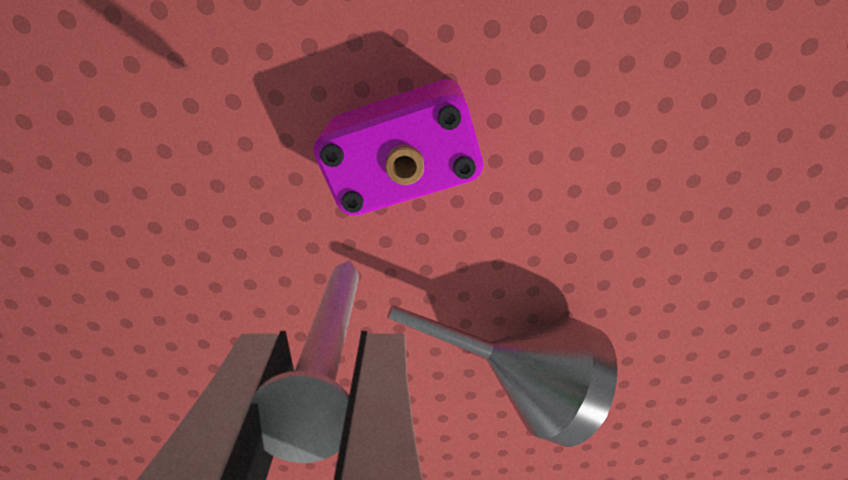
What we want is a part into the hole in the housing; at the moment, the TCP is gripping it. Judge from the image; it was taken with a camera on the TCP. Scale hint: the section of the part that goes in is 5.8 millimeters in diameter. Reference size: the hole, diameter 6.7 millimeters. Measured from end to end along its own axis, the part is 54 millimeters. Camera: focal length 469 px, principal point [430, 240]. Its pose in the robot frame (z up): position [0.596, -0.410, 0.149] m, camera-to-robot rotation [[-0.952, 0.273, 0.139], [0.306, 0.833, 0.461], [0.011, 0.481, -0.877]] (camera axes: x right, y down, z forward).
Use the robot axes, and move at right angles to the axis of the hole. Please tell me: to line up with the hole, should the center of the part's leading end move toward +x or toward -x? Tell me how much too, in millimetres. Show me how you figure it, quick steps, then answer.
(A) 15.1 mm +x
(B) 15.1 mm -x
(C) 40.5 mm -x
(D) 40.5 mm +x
Move to the right ≈ 8.8 mm, along [-0.86, 0.52, 0.00]
Move away from the viewer ≈ -14.5 mm, along [0.52, 0.86, 0.00]
x: 8.8 × -0.86 + -14.5 × 0.52 = -15.1 mm
Answer: B

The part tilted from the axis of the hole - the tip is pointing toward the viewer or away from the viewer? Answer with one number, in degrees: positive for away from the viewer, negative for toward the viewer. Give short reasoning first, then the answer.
Tip at [349, 261]
50 mm back along its center line: [307, 401]
If it were straight, that would be at [297, 452]
The difference has a component of 46.2 px toward the viewer
At about 5.09 px/mm, that's 46.2 / 5.09 = 9.1 mm
Its back end leans asin(9.1 / 50) = 10° that way, so its tip points away from the viewer
Answer: 10

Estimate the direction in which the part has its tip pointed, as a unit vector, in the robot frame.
[0.10, 0.15, -0.98]

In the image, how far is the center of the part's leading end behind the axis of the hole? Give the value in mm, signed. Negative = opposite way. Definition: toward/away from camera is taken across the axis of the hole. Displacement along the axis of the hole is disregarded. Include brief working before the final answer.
Tip at [349, 261], hole at [404, 167]
Gap along the axis ≈ 29.7 mm
Pushed straight in, it lands at [364, 207]
Its miss has a component of 47.9 px away from the viewer
Scale that way ≈ 3.31 px/mm
Offset = 47.9 / 3.31 = 14.5 mm
Answer: 14.5

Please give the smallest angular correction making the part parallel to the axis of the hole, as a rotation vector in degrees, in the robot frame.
[-9, 6, 0]

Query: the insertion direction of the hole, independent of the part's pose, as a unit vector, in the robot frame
[0.00, 0.00, -1.00]

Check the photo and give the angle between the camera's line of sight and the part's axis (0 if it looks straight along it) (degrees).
22°

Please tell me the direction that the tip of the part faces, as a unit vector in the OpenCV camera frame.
[-0.06, -0.32, 0.95]
